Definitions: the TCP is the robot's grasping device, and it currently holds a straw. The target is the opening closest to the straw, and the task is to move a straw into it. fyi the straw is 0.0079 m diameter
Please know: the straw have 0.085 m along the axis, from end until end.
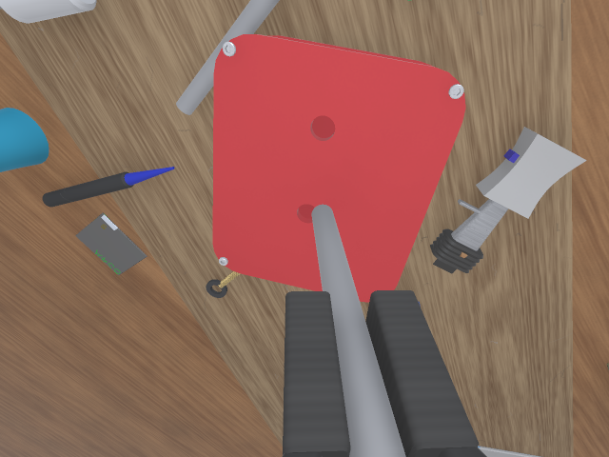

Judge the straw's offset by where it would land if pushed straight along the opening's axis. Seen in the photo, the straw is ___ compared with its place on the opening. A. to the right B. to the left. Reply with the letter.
A
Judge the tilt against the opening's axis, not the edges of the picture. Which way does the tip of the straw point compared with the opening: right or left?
Left
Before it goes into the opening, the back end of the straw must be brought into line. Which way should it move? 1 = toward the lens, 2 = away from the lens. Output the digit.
2
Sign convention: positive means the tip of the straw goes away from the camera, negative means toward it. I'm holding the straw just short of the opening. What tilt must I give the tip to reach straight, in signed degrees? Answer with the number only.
-7
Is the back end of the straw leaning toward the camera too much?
Yes
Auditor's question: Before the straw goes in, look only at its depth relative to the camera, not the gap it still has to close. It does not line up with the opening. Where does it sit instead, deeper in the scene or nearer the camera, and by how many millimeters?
Nearer the camera, 7.6 mm
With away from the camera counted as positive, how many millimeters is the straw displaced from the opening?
-7.6 mm
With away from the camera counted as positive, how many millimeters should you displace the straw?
7.6 mm
